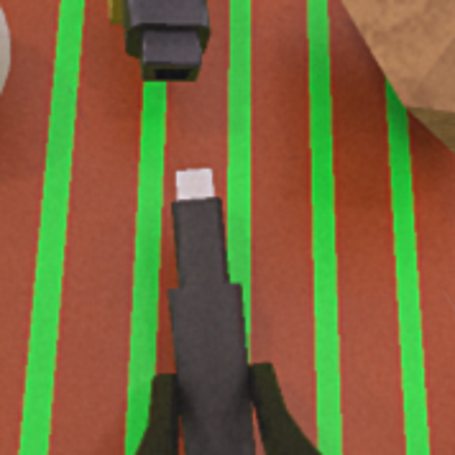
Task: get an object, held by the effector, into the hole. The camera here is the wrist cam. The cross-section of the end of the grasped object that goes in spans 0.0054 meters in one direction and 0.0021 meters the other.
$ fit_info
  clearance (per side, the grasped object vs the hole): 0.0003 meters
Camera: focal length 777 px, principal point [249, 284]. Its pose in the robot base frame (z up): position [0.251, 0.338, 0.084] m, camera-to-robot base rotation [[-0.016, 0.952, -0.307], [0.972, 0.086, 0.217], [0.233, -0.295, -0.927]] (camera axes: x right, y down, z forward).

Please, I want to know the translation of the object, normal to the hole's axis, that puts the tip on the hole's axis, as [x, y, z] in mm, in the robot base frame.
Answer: [0.3, -2.1, 2.3]
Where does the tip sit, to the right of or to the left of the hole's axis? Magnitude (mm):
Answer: right, 1.6 mm
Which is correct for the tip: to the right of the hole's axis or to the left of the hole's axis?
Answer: right
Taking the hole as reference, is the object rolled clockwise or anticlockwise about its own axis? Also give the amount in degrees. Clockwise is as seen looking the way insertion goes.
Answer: Hard to tell from this view: somewhere between 2° anticlockwise and 34° anticlockwise. A closer look or another angle would help.
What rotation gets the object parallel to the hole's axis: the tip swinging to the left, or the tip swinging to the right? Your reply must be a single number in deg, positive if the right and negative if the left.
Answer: -1
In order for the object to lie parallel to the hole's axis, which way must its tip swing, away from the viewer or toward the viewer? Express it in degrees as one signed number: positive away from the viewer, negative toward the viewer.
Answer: 8
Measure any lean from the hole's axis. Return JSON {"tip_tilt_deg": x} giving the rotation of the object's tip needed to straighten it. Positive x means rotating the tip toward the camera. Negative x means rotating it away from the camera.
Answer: {"tip_tilt_deg": -8}
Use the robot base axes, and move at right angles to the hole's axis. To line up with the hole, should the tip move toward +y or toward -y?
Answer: -y
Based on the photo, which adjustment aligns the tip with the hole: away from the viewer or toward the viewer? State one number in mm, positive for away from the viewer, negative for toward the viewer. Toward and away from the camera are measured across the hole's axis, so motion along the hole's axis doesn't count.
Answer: -2.7
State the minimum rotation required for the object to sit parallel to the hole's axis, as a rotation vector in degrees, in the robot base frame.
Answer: [1, -8, 0]
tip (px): [193, 171]
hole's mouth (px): [171, 74]
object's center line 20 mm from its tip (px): [205, 301]
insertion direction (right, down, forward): [-0.13, -0.95, 0.27]
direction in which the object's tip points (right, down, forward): [-0.10, -0.99, 0.13]
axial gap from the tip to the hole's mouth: 15.5 mm
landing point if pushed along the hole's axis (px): [182, 82]
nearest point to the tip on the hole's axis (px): [182, 165]
